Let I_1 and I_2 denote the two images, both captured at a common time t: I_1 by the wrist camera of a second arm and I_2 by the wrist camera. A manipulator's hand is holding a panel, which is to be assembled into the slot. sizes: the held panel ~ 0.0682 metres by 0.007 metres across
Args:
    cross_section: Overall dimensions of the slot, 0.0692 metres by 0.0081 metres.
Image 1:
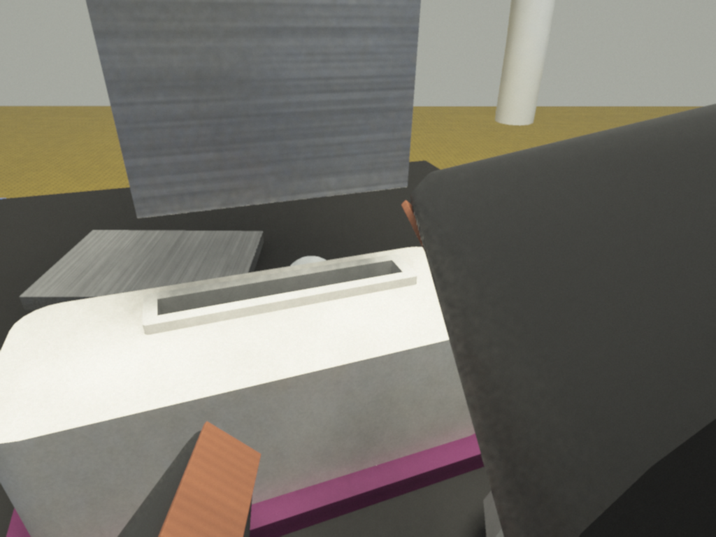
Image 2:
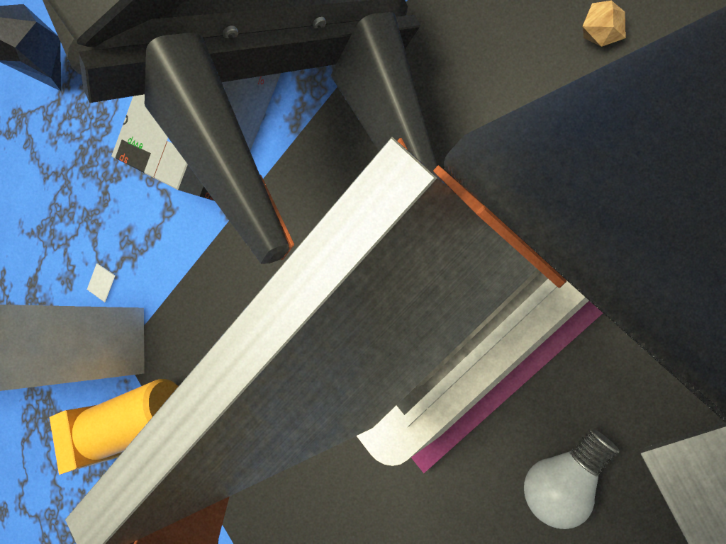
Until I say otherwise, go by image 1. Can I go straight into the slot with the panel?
Yes. It's lined up and straight, so slide it straight in.
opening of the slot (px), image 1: [287, 284]
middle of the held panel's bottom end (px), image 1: [281, 196]
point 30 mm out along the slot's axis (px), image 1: [280, 184]
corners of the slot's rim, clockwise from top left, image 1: [157, 299], [392, 259], [403, 272], [157, 315]
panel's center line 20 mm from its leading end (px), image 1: [276, 116]
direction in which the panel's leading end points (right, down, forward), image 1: [-0.02, 0.87, 0.50]
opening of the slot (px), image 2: [466, 339]
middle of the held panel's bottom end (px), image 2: [443, 342]
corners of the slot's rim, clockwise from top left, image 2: [389, 397], [533, 256], [553, 273], [404, 415]
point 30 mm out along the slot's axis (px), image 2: [440, 343]
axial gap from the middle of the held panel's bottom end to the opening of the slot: 26.6 mm
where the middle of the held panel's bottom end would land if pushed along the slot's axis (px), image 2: [466, 339]
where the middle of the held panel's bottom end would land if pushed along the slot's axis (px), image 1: [287, 284]
